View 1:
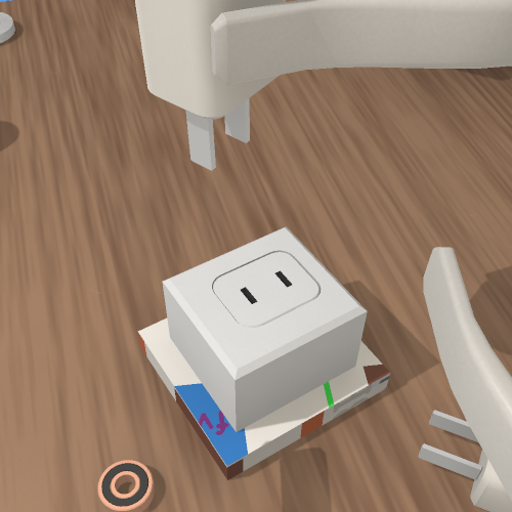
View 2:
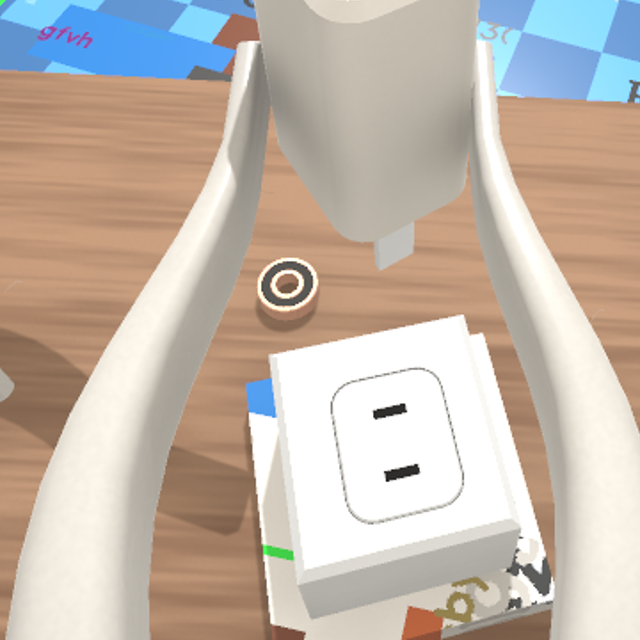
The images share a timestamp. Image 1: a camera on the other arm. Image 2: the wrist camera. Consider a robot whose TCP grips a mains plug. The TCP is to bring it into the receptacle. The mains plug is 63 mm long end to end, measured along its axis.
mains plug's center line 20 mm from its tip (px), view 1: [216, 75]

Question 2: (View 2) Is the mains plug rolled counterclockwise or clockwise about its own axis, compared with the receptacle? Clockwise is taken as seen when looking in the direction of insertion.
counterclockwise

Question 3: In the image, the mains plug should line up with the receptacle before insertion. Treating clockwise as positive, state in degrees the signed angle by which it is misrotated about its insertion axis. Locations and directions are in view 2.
-20°

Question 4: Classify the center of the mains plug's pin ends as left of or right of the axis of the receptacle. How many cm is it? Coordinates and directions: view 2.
0.2 cm left

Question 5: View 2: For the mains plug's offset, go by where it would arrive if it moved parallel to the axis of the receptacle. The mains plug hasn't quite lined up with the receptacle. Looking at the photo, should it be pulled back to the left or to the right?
It should be pulled back to the right.
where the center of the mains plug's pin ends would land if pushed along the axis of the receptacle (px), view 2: [384, 376]

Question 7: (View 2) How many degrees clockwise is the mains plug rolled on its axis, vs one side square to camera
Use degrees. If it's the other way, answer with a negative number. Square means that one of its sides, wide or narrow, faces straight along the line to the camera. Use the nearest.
-28

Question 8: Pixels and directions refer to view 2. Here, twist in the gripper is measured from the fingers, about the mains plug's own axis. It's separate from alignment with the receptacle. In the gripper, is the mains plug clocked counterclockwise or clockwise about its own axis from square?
counterclockwise
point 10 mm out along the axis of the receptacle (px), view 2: [394, 422]
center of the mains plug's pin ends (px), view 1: [220, 151]

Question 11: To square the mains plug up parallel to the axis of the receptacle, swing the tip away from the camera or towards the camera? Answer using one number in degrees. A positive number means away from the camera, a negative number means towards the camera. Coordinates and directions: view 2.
1
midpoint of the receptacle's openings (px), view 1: [266, 287]
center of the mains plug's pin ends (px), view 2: [374, 231]
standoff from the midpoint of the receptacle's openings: 5.6 cm
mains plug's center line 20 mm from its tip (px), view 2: [370, 156]
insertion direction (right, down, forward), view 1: [-0.01, 0.65, 0.76]

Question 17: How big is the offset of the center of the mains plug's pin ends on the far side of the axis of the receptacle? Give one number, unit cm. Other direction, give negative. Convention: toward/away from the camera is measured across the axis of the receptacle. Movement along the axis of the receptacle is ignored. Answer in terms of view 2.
1.4
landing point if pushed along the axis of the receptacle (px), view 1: [226, 305]
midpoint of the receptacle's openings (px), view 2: [395, 441]
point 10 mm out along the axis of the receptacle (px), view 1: [267, 264]
